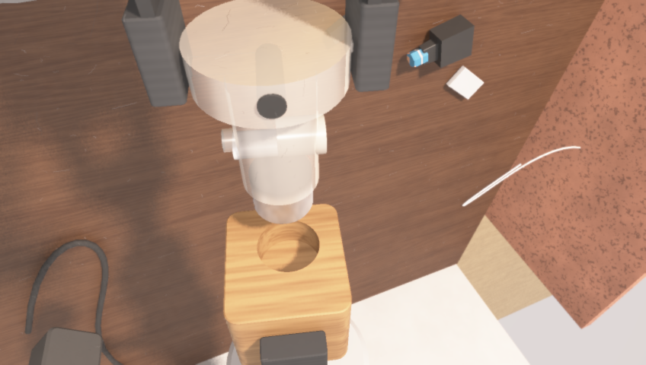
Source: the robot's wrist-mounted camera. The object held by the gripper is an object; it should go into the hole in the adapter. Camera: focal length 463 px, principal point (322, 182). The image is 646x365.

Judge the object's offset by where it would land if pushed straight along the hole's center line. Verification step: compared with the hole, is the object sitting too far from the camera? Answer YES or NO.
YES
